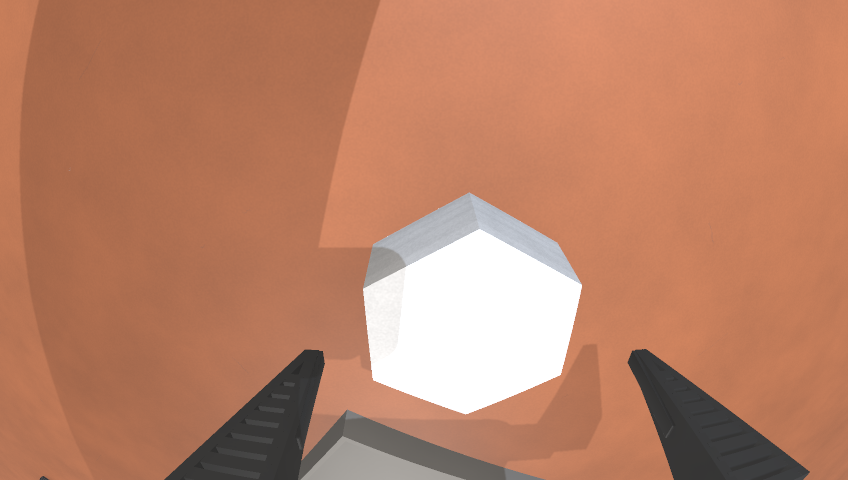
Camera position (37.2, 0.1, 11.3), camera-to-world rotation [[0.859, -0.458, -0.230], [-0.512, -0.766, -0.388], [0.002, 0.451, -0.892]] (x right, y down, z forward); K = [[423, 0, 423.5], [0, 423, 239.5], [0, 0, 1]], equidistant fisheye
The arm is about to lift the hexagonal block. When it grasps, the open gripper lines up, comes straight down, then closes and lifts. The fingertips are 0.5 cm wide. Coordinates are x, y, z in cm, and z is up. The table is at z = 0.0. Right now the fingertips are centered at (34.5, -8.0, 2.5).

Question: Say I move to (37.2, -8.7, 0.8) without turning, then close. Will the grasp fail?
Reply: Yes.

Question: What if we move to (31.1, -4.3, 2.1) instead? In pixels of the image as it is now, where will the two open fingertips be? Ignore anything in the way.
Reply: (174, 304) and (481, 320)

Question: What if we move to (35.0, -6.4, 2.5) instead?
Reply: (305, 312) and (634, 315)

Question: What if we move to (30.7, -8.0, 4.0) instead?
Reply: (223, 428) and (527, 443)

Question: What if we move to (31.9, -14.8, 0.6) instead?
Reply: (386, 448) and (590, 441)

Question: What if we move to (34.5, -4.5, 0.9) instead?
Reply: (264, 237) and (579, 245)
